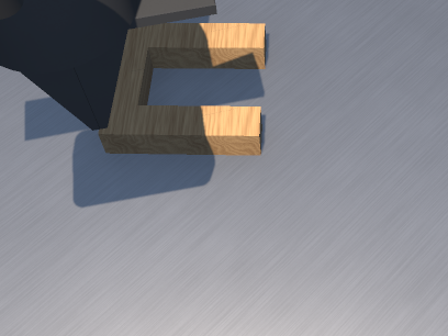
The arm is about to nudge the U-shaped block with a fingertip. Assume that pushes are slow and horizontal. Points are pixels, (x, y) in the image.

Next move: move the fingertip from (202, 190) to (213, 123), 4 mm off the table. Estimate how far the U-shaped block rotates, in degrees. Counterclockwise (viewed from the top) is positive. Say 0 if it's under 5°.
16
